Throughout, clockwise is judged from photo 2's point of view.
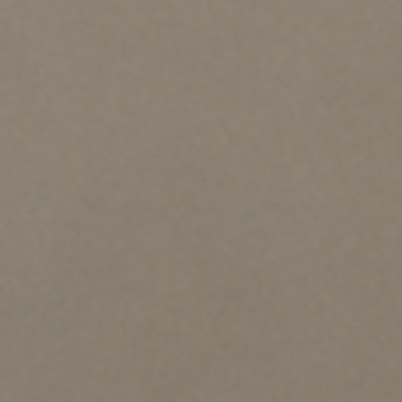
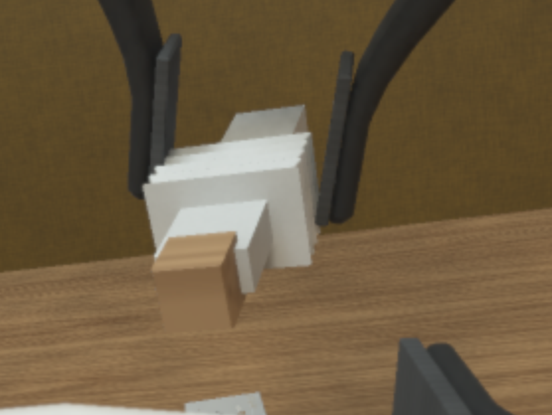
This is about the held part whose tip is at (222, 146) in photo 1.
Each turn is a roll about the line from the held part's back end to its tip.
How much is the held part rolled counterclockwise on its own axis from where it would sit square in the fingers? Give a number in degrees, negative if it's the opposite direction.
15

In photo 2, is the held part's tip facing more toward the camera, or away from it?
Toward
